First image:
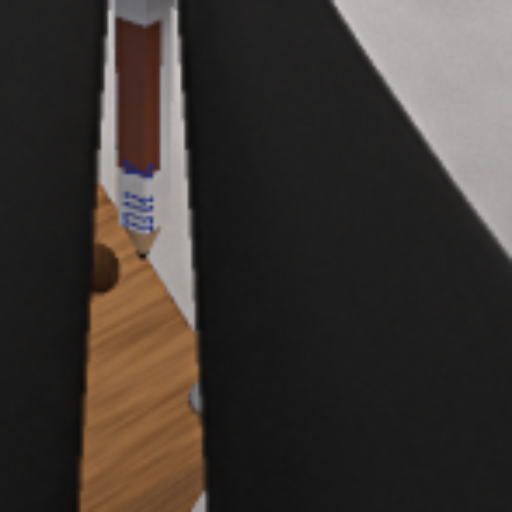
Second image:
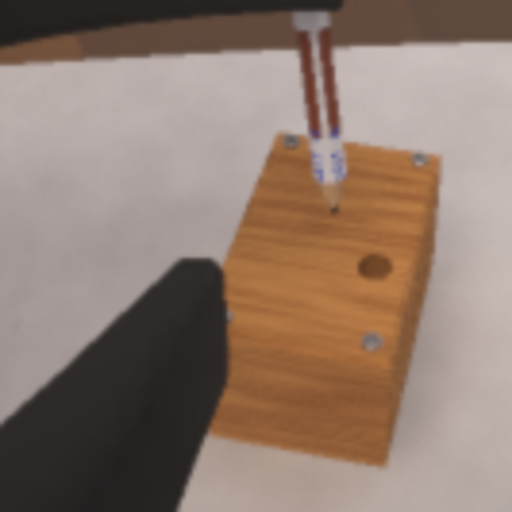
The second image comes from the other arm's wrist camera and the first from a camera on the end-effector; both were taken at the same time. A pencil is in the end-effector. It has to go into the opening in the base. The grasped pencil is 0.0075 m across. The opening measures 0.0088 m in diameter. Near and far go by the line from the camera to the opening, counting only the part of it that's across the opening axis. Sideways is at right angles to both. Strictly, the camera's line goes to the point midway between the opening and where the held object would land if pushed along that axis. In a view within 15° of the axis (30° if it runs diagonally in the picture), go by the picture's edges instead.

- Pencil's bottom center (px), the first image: (142, 257)
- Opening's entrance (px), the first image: (92, 267)
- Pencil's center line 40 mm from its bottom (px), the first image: (142, 36)
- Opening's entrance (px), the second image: (374, 267)
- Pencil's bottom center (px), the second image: (335, 213)
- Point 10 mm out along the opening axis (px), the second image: (375, 238)
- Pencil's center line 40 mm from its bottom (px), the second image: (315, 48)
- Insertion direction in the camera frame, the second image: [-0.04, 0.73, 0.68]
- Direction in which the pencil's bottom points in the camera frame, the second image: [0.08, 0.87, 0.48]
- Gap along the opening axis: 28 mm
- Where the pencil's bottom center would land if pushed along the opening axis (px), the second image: (335, 297)
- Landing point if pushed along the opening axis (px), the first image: (93, 359)
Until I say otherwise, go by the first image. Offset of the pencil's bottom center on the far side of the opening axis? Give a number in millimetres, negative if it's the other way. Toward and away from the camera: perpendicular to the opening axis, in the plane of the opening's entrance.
-13
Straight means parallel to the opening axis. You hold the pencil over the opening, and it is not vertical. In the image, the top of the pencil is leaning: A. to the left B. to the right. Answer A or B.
A
